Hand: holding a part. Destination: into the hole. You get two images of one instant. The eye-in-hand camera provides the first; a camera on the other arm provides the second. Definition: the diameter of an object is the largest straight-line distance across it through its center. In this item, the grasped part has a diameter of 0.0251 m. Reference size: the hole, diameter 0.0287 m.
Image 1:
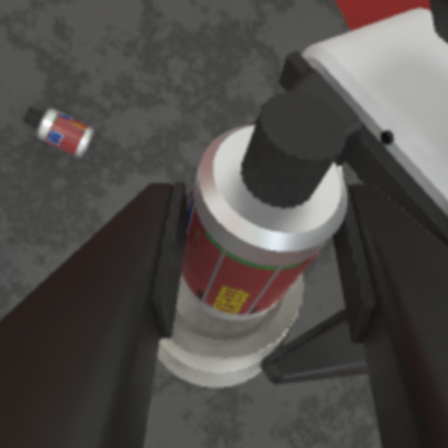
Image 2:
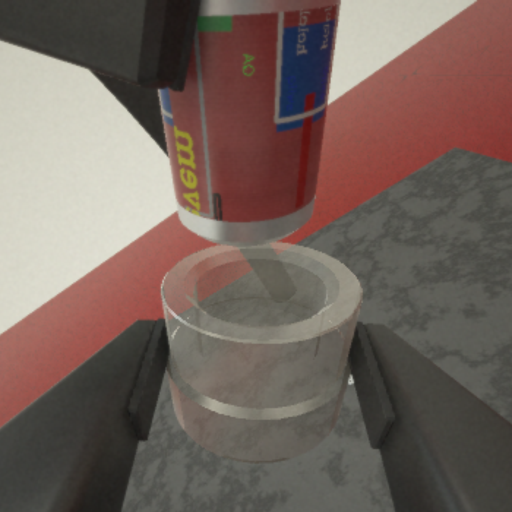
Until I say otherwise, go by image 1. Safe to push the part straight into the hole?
No. Tilt the part's rear end 6° left and 4° to the near side, pivoting on its leading end. Shift the part 0.1 cm left and 0.3 cm to the far side. Then guide it straight in.
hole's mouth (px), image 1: (223, 276)
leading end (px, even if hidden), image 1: (231, 269)
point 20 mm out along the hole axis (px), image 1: (230, 242)
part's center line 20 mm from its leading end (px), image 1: (253, 226)
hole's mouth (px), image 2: (260, 280)
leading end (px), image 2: (245, 216)
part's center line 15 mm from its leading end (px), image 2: (243, 127)
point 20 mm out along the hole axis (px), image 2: (264, 178)
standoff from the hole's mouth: 1.3 cm
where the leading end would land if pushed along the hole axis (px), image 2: (244, 277)
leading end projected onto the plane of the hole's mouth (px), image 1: (226, 288)
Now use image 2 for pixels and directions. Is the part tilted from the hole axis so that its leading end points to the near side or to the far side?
far side
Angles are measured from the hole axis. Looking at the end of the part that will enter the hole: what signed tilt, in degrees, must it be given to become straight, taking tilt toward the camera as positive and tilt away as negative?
7°
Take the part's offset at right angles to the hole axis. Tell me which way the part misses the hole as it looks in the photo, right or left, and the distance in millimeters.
Left, 3 millimeters
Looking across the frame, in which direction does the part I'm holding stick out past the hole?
To the left.
